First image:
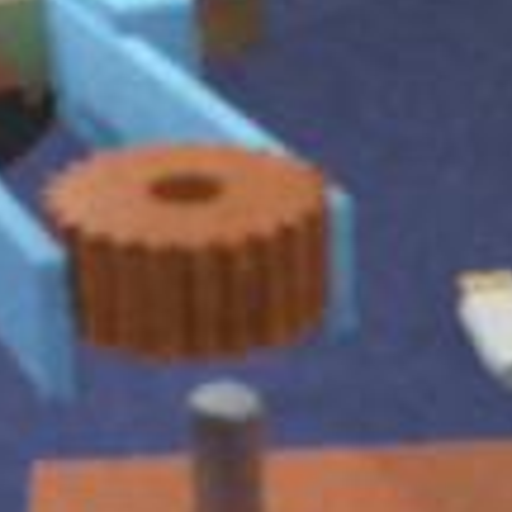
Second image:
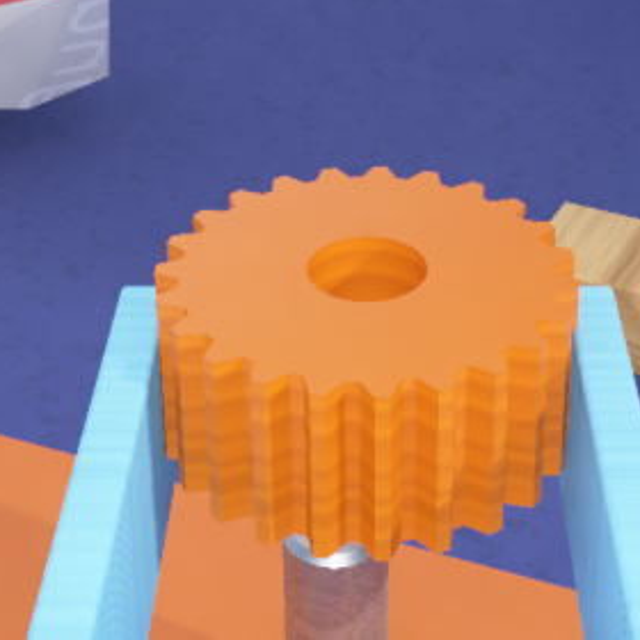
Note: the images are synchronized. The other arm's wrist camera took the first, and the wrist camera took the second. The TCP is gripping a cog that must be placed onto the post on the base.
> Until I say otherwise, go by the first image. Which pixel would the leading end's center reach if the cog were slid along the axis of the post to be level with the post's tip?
(195, 394)

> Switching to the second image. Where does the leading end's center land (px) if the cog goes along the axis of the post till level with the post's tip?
(368, 540)

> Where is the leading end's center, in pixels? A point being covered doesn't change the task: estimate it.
(367, 418)

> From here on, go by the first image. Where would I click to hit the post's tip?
(224, 397)

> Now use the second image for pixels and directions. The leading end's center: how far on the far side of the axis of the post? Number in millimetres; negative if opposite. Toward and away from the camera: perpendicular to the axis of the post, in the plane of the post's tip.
-2.6

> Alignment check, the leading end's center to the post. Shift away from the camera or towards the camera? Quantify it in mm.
Away, 2.6 mm

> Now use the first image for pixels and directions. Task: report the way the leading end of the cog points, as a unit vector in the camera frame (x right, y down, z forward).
[0.00, 0.85, 0.52]

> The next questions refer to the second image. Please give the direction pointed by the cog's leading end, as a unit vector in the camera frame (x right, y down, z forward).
[0.00, 0.92, 0.39]

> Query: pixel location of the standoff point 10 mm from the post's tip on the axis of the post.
(334, 441)

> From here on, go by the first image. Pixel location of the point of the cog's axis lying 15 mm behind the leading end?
(187, 200)

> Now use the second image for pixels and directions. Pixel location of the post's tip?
(335, 522)

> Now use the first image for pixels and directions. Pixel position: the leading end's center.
(191, 301)
